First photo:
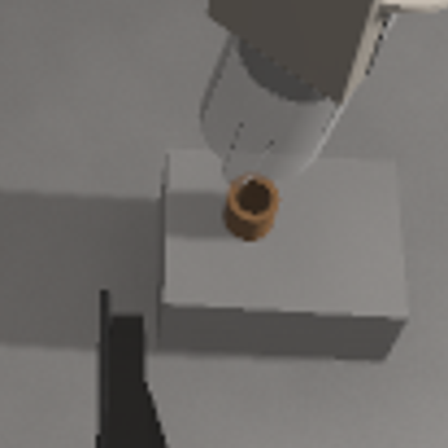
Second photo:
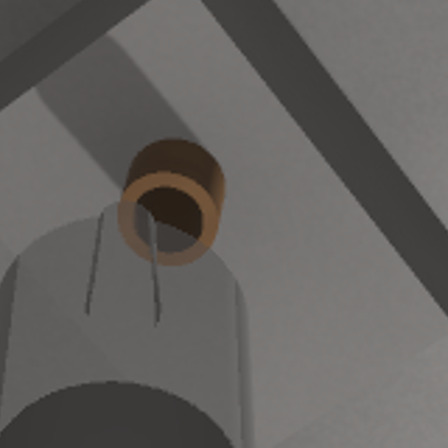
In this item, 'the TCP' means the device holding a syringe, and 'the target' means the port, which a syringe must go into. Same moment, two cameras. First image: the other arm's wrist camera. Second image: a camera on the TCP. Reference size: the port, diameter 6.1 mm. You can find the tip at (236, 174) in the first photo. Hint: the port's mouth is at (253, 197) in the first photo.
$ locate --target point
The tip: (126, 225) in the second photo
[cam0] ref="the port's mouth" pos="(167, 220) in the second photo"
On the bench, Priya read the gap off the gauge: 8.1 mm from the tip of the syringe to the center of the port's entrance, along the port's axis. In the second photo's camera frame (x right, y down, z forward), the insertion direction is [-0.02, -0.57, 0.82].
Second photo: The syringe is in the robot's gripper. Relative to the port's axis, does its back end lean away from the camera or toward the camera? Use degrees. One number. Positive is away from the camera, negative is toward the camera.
3
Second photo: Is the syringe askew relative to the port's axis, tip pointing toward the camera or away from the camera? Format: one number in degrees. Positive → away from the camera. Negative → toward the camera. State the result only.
-3
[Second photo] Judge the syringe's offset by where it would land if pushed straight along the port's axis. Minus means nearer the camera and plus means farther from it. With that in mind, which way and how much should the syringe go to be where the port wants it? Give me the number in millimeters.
+2.1 mm
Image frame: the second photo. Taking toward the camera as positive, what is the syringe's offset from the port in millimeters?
2.1 mm
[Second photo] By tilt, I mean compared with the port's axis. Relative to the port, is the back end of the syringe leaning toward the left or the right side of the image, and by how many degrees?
Toward the right side, 6 degrees
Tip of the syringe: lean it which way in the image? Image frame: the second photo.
Right
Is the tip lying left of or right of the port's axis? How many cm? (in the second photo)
left, 0.31 cm
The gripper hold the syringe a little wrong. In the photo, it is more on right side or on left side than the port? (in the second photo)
Left side
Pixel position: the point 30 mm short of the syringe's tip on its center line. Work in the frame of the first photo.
(284, 75)
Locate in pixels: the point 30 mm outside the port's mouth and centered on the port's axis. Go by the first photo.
(278, 106)
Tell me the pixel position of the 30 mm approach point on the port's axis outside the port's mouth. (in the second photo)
(126, 385)
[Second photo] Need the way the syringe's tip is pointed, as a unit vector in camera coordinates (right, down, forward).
[-0.11, -0.63, 0.77]
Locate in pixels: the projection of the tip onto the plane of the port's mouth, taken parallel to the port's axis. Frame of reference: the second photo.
(138, 186)
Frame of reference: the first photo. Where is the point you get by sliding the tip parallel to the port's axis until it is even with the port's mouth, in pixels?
(230, 196)
